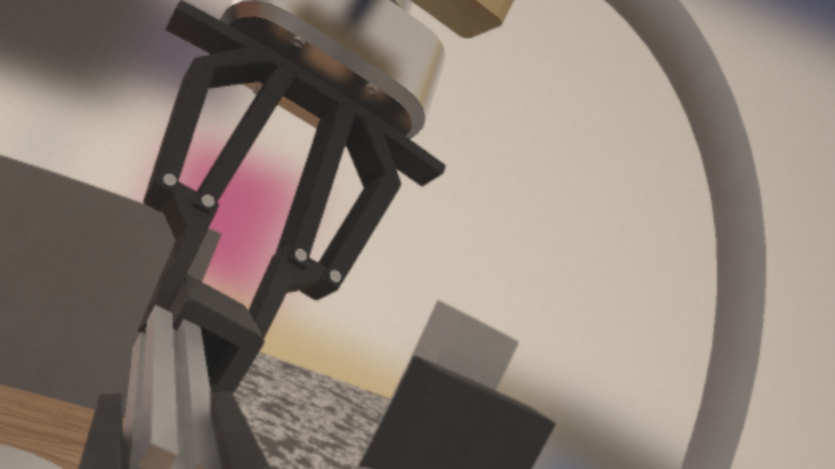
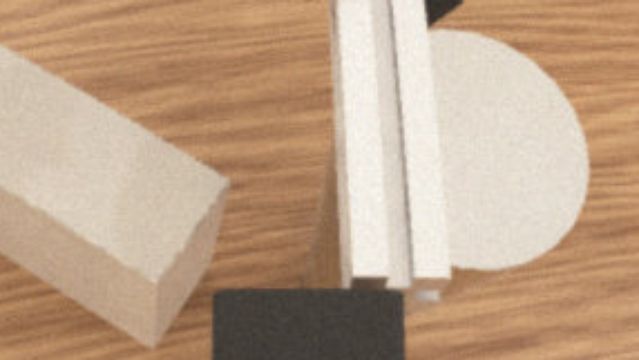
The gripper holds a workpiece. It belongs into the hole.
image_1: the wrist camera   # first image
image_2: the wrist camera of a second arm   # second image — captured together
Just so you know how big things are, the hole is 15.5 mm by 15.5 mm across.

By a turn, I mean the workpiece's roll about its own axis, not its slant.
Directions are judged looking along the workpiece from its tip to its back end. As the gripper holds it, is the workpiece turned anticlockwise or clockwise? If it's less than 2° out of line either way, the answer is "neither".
anticlockwise
